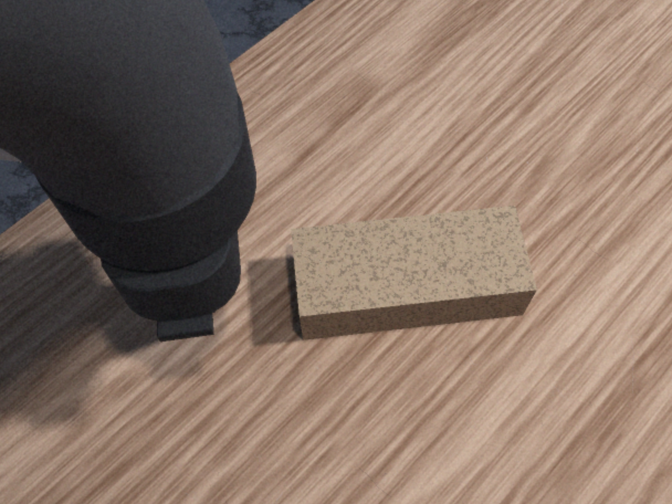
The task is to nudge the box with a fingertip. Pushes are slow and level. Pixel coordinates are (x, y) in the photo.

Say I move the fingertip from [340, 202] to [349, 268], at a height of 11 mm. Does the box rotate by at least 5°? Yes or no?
Yes
